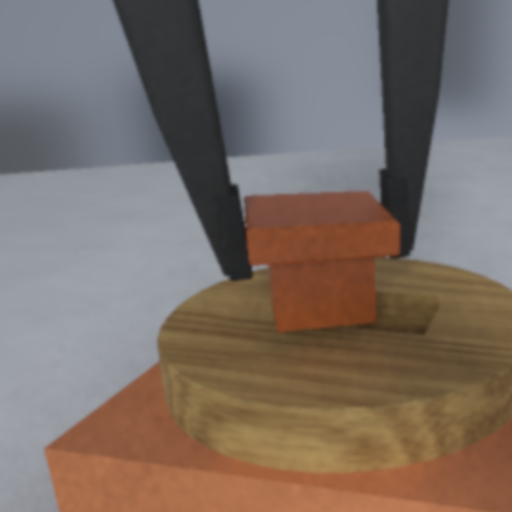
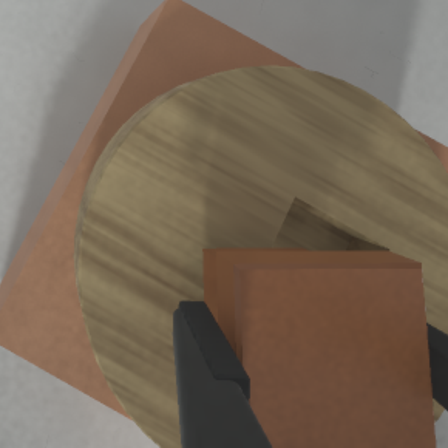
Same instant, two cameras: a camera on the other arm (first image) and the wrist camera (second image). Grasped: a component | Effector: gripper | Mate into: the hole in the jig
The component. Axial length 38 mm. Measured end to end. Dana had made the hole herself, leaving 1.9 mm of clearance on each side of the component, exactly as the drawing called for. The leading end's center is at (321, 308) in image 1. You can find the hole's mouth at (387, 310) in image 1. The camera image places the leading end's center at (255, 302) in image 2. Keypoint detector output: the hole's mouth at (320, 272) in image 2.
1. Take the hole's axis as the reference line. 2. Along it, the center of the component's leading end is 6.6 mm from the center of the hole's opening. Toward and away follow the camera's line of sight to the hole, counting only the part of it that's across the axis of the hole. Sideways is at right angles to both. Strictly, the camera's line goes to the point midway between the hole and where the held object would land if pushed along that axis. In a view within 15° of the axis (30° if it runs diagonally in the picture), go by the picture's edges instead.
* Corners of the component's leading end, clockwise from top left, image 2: (202, 248), (303, 248), (308, 357), (205, 359)

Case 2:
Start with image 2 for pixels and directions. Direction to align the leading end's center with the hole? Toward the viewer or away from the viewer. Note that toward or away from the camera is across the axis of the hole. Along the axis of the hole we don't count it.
Away

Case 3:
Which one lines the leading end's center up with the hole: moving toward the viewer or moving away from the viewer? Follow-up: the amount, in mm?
19 mm away
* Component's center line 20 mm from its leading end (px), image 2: (291, 332)

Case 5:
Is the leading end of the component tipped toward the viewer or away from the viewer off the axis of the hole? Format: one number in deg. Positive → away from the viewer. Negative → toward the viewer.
0

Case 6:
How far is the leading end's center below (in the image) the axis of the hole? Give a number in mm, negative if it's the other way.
20

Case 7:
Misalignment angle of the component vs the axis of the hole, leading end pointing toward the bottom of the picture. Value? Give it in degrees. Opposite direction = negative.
0
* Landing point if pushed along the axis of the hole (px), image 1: (321, 324)

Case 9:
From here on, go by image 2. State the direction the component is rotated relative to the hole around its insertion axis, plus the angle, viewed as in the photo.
counterclockwise, 28°

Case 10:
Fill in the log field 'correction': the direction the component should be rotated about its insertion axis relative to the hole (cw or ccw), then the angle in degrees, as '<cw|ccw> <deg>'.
cw 28
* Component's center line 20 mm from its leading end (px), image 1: (318, 256)
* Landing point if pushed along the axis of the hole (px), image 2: (245, 294)
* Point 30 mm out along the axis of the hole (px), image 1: (386, 237)
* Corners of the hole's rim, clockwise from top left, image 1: (356, 289), (443, 297), (424, 335), (325, 325)

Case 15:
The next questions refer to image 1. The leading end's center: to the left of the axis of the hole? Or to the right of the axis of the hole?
Left

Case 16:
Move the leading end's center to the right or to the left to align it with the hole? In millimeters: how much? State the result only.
25 mm right
